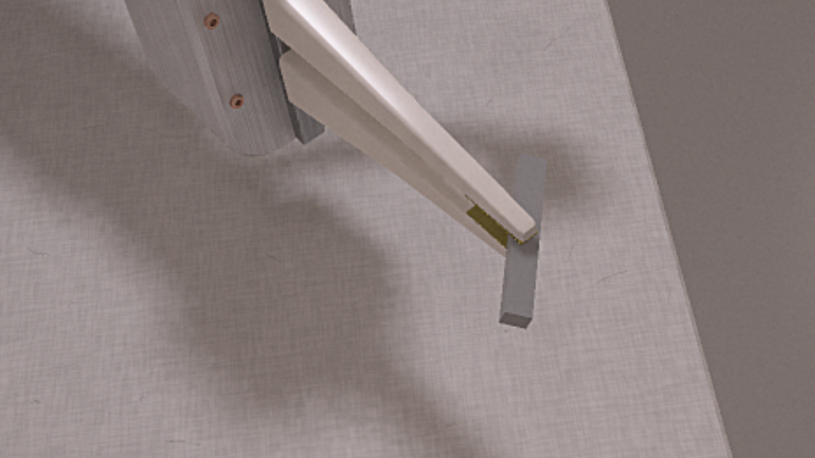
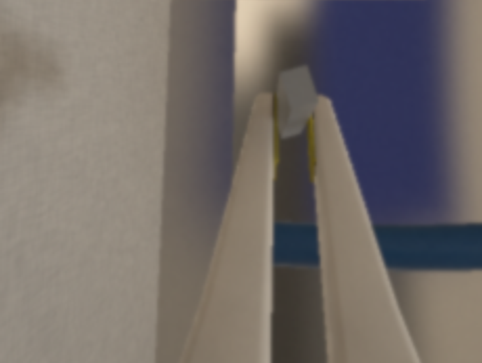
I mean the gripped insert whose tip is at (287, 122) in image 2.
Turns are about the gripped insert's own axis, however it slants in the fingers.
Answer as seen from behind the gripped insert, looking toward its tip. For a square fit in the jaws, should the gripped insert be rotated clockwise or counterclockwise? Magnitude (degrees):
Clockwise, 18°
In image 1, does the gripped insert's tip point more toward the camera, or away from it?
Toward
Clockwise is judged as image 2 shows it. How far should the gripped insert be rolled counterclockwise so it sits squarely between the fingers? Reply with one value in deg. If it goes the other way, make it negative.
-18
